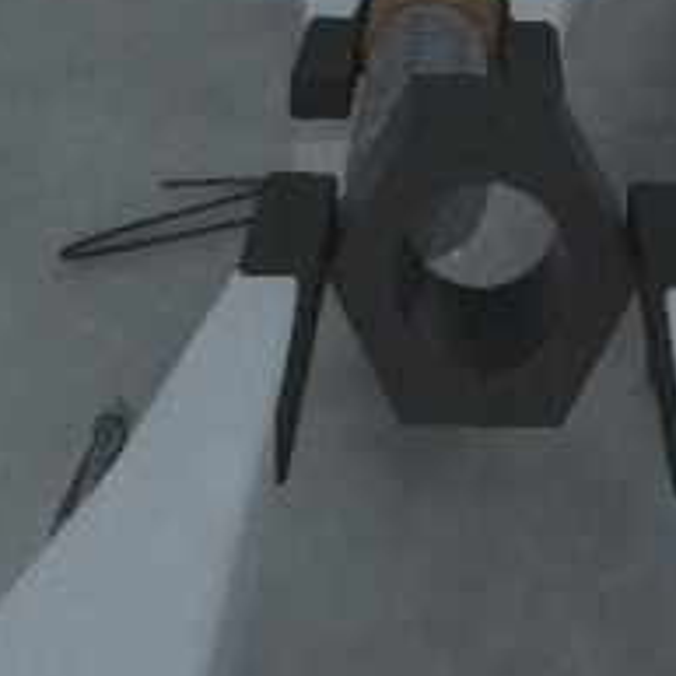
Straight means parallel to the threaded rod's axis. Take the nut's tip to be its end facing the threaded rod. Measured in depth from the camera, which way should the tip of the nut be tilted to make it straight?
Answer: Toward the camera
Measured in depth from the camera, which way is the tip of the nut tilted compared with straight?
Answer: Away from the camera
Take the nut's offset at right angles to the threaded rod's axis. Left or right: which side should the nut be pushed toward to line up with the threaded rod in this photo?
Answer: left
